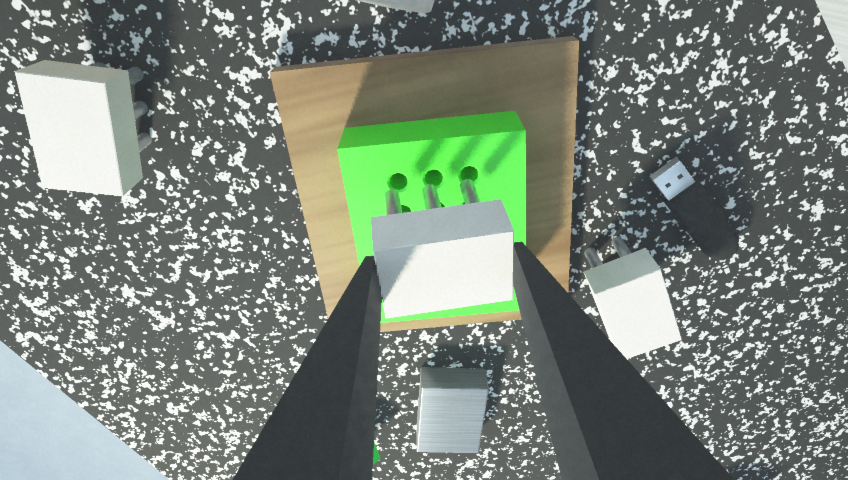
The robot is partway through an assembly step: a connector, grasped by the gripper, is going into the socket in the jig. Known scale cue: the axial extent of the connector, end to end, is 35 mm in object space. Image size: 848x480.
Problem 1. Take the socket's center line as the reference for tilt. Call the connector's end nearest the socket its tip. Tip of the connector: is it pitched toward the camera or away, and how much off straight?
Toward, 7°

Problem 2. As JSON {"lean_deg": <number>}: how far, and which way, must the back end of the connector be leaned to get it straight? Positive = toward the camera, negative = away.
{"lean_deg": 7}

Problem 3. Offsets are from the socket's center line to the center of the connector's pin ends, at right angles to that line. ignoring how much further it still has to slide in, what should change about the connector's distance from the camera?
make it farther

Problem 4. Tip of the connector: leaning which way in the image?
Left

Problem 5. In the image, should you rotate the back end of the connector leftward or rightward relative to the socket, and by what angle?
Leftward, 5°

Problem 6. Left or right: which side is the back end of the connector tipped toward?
Right

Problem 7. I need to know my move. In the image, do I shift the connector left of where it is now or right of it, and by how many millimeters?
Right of it, 2 mm

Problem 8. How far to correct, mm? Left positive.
-2 mm

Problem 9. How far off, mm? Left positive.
2 mm
